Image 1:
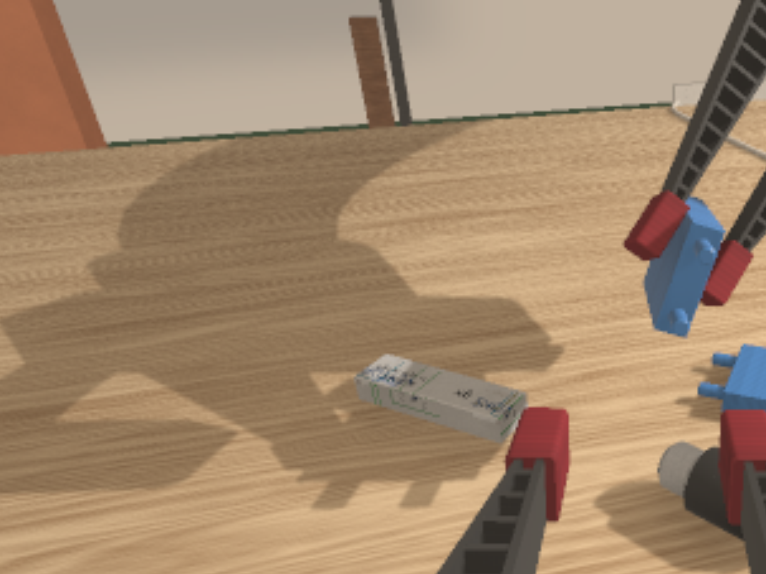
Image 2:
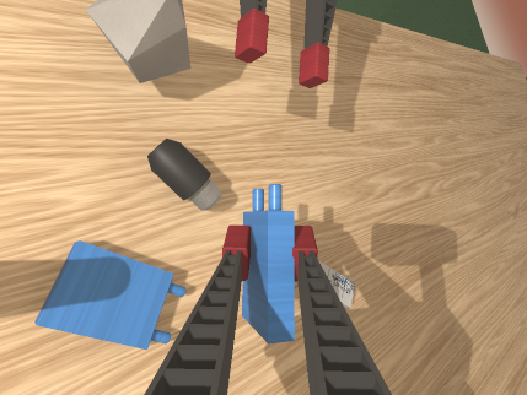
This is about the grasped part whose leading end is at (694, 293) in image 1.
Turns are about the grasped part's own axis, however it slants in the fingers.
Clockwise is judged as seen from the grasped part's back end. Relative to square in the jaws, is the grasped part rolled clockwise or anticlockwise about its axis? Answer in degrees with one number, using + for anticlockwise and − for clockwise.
-19.4
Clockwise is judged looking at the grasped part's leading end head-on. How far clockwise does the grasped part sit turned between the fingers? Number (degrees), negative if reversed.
-19.4
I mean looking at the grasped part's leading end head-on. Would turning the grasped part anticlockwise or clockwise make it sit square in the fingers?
Clockwise
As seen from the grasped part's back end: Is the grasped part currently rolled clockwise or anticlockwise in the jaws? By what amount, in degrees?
Clockwise, 19.4 degrees
